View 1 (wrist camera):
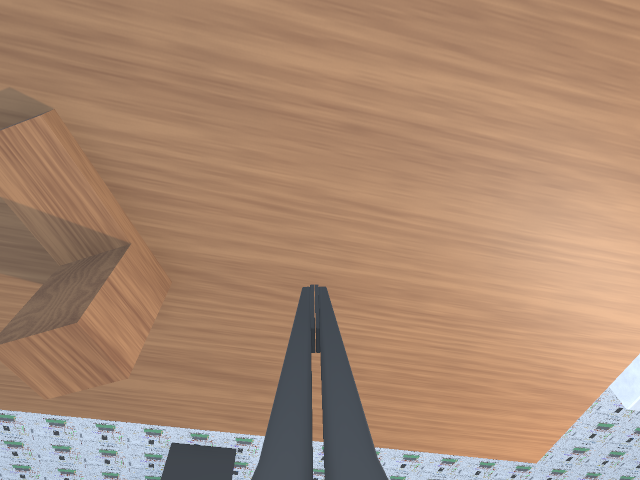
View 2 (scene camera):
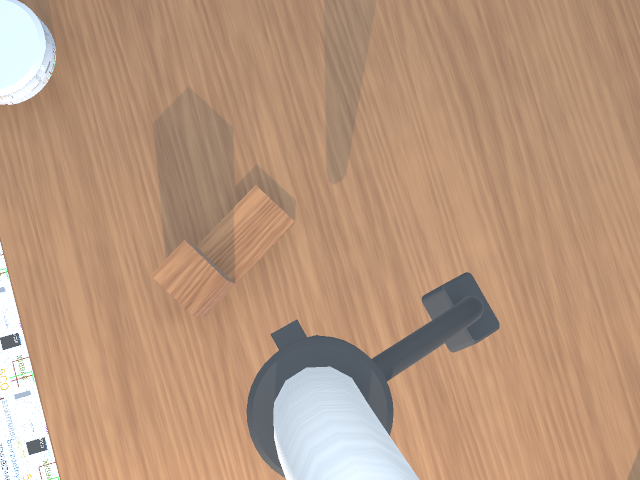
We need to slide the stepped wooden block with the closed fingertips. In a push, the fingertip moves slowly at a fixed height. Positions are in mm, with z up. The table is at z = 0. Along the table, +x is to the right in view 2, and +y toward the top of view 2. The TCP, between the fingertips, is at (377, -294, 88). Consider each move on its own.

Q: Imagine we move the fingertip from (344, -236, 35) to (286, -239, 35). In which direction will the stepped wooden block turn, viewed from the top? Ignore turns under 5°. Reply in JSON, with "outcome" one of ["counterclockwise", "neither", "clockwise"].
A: {"outcome": "clockwise"}

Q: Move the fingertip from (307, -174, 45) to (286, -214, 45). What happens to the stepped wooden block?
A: It slides along with almost no turn.

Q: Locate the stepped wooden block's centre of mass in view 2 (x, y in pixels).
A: (207, 269)

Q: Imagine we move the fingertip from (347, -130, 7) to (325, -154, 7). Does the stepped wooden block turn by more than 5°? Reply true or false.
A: false

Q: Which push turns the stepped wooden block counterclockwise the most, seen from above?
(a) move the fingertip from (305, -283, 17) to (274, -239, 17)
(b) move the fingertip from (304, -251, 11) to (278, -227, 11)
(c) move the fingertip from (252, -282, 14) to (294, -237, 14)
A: (c)

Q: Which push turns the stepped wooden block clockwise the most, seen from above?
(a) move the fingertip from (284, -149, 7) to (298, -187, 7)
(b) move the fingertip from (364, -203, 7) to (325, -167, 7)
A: (a)
